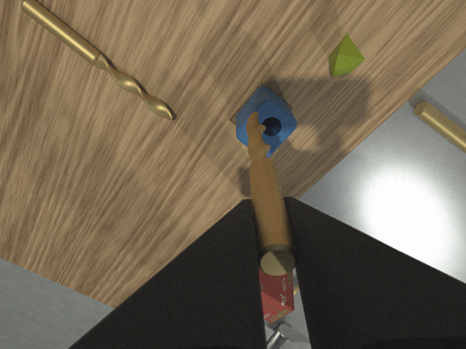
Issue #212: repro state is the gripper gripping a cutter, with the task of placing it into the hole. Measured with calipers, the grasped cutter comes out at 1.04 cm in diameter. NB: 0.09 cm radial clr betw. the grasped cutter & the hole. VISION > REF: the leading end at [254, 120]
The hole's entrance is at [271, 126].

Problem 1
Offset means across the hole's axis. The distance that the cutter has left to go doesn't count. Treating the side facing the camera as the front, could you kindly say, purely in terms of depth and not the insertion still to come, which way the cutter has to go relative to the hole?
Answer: Toward the back
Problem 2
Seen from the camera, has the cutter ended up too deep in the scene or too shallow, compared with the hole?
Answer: Too shallow
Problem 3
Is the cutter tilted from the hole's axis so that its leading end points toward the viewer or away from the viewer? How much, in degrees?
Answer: 0°
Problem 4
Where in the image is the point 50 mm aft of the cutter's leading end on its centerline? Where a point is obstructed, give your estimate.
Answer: [260, 156]
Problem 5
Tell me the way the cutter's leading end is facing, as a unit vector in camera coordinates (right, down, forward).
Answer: [0.01, -0.46, 0.89]
